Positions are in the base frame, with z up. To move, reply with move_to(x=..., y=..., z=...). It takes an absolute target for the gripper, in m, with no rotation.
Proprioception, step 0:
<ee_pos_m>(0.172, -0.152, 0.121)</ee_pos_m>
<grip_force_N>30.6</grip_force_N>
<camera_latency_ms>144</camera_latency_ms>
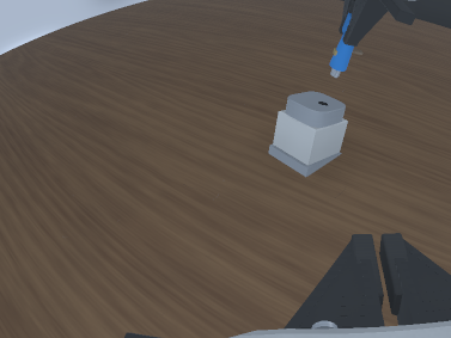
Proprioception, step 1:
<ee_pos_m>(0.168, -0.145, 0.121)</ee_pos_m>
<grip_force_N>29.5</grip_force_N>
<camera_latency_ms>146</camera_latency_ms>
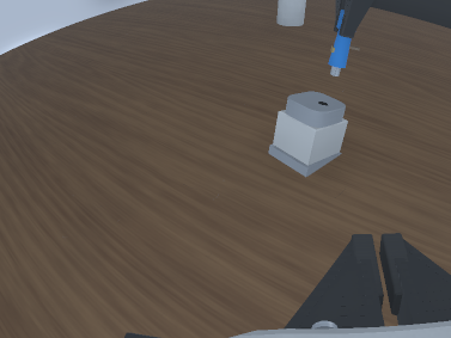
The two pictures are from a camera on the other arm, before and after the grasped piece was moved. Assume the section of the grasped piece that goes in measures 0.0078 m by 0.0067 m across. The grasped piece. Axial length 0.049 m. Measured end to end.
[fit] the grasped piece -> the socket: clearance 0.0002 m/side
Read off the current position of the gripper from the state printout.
(0.168, -0.145, 0.121)
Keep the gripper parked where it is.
move_to(x=0.168, y=-0.145, z=0.121)
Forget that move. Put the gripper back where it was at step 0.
move_to(x=0.172, y=-0.152, z=0.121)
